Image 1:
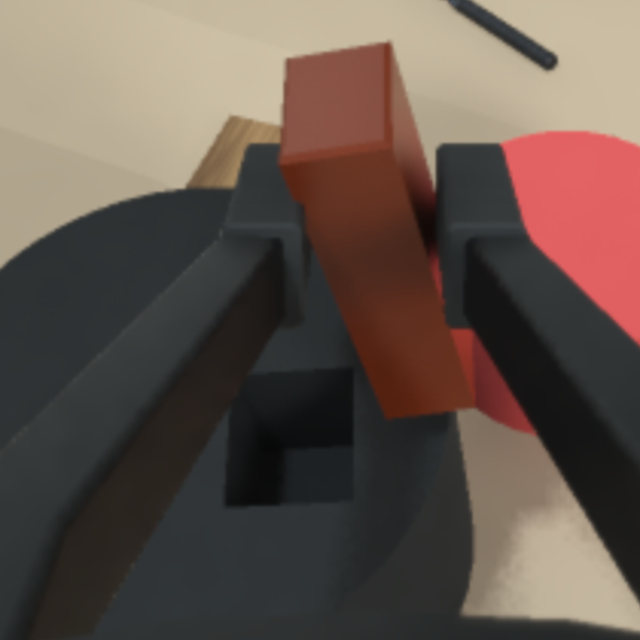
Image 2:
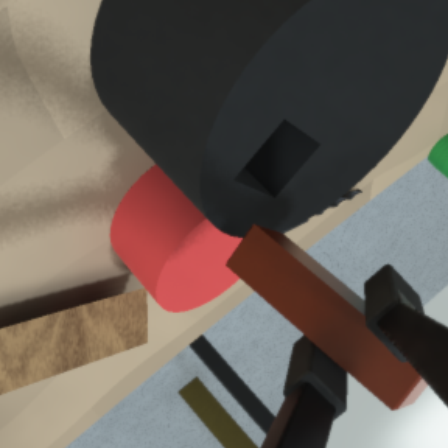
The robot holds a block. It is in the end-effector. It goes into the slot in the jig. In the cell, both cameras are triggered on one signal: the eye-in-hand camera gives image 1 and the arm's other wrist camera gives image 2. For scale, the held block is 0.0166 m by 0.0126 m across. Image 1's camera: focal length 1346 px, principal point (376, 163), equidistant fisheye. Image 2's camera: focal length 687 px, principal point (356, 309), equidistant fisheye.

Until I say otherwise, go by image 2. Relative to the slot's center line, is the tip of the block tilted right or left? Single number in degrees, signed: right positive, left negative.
-5
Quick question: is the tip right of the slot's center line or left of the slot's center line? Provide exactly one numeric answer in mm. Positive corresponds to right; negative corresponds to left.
-19.9
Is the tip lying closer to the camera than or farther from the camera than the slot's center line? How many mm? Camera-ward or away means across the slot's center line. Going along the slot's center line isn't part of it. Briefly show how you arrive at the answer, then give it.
Image 2: tip at (253, 247), slot at (279, 161)
Image 1: tip at (430, 366), slot at (289, 435)
Let g be the gap along the axis, d the offset away from image 2's camera, and s the offset to the right in image 2
s ≈ -19.9 mm
In image 2 it looks 10.3 mm out along the axis: 0.88 g + 0.48 d + 0.03 s = 10.3
In image 1 it looks 22.1 mm across the axis (right is positive): 0.5 d - 0.87 s = 22.1
Solving: g = 7.2 mm, d = 9.6 mm
Answer: 9.6 mm farther
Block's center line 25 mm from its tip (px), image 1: (393, 261)
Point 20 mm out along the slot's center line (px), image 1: (263, 362)
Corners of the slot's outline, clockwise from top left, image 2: (284, 118), (321, 144), (275, 198), (233, 179)
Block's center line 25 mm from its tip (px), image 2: (324, 307)
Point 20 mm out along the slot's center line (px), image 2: (333, 212)
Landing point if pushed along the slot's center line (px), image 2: (236, 229)
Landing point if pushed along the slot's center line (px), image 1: (434, 392)
